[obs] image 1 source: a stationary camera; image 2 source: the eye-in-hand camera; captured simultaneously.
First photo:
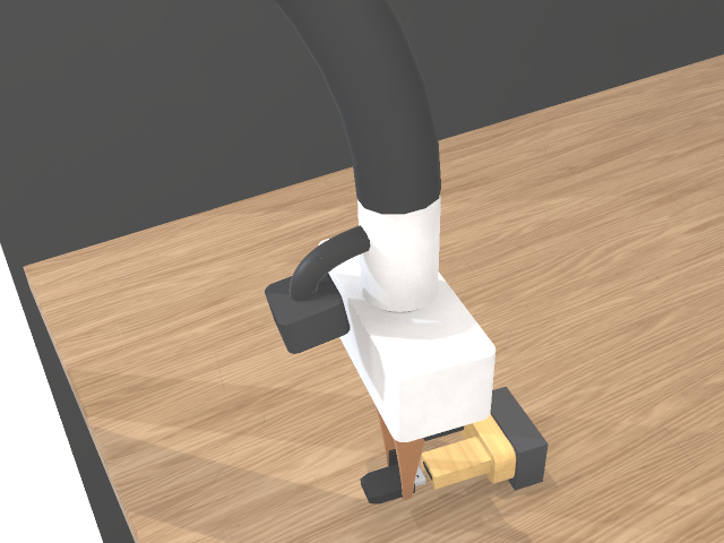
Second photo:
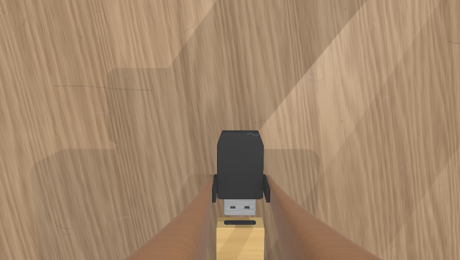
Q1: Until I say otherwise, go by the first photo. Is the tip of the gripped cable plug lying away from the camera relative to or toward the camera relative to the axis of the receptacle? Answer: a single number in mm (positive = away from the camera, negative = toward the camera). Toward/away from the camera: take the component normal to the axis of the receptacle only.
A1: 0
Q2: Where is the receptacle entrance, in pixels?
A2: (427, 471)
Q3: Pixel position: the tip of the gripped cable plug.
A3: (421, 473)
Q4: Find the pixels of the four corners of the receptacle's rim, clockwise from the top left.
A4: (423, 460), (432, 477), (432, 482), (423, 465)
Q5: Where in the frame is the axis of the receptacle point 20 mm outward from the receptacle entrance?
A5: (399, 480)
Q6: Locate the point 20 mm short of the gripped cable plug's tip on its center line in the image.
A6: (392, 482)
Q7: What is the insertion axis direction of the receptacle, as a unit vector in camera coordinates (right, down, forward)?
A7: [0.94, -0.22, 0.26]
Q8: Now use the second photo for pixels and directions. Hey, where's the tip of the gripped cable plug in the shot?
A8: (239, 213)
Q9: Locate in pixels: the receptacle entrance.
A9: (240, 222)
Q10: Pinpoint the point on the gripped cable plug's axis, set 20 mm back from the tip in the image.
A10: (240, 172)
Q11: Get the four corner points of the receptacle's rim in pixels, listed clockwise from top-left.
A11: (224, 220), (255, 220), (256, 224), (223, 224)
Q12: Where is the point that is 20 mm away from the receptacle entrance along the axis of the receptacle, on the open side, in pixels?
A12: (240, 181)
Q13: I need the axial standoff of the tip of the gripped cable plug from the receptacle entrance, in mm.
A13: 4 mm
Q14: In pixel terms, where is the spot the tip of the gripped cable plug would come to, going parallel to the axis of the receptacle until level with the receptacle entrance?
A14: (239, 222)
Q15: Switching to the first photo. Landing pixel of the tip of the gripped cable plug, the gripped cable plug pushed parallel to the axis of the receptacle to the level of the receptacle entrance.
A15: (428, 471)
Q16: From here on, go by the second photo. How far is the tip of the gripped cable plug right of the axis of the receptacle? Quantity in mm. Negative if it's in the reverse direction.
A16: 0
